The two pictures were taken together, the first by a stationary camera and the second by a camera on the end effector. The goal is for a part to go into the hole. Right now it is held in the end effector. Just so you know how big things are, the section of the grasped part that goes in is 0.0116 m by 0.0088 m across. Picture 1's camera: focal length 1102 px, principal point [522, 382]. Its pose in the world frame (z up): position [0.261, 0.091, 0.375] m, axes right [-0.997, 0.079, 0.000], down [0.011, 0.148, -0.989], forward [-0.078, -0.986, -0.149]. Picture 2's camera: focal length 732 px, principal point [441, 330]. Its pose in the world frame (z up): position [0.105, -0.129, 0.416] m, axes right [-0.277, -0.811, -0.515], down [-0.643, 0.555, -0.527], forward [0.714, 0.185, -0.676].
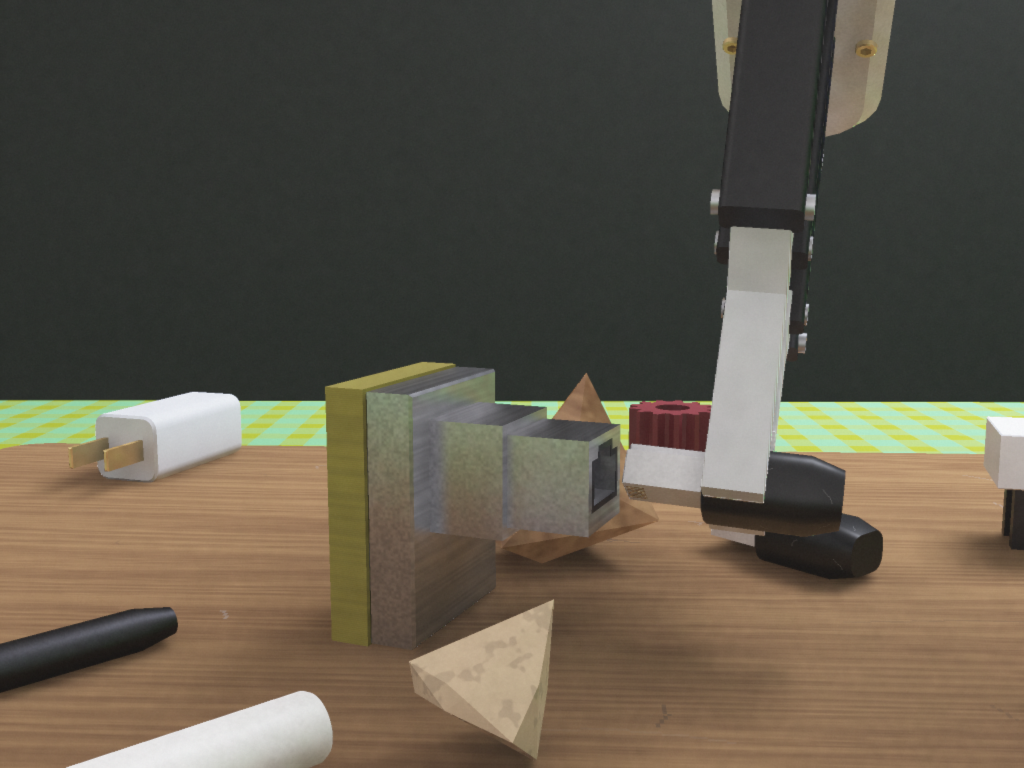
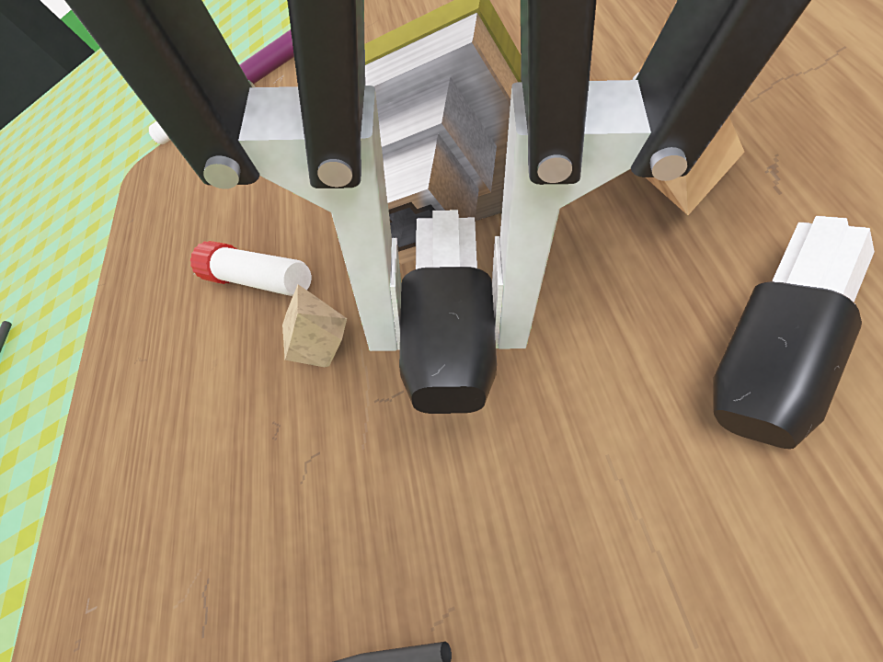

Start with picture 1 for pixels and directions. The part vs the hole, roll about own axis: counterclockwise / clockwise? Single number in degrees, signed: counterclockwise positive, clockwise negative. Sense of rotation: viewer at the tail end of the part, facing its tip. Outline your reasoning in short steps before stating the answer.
Across its tip, its midline runs from [624, 496] to [631, 452]
Matched to the hole, that would run from [626, 496] to [629, 452]
So it's rolled about 30° clockwise
Answer: -30

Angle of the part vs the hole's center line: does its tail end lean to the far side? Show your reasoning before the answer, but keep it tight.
Tip at [627, 474]
30 mm back along its center line: [787, 494]
If it were straight, that would be at [785, 489]
The difference has a component of 3.3 px to the far side
At about 0.85 px/mm, that's 3.3 / 0.85 = 3.9 mm
Its tail end leans asin(3.9 / 30) = 7° that way, so its tip points to the near side
Answer: yes

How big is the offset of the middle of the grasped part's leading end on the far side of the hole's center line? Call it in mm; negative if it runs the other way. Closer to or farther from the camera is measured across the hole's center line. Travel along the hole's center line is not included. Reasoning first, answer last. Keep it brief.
Picture 1: tip at [627, 474], hole at [604, 478]
Picture 2: tip at [445, 228], hole at [413, 229]
Let g be the gap along the axis, d the offset away from picture 1's camera, and s the offset downward in picture 1
s ≈ -1.2 mm
In picture 1 it looks 4.3 mm out along the axis: 0.95 g + 0.31 d = 4.3
In picture 2 it looks 6.4 mm across the axis (right is positive): 0.9 d + 0.44 s = 6.4
Solving: g = 2.0 mm, d = 7.7 mm
Answer: 7.7

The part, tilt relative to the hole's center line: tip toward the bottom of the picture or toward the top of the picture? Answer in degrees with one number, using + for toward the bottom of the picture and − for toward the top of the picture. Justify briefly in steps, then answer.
Tip at [627, 474]
30 mm back along its center line: [787, 494]
If it were straight, that would be at [785, 489]
The difference has a component of 4.8 px toward the bottom of the picture
At about 5.46 px/mm, that's 4.8 / 5.46 = 0.9 mm
Its tail end leans asin(0.9 / 30) = 2° that way, so its tip points toward the top of the picture
Answer: -2
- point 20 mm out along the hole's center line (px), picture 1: [710, 489]
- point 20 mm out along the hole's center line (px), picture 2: [398, 306]
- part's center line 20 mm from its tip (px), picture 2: [447, 307]
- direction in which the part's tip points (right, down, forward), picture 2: [-0.01, -0.83, 0.56]
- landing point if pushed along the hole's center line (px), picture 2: [446, 221]
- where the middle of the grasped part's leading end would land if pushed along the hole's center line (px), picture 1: [617, 473]

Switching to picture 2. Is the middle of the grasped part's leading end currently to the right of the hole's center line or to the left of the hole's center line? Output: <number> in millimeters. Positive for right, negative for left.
6.5

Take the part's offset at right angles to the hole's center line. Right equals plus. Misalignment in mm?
6.5 mm
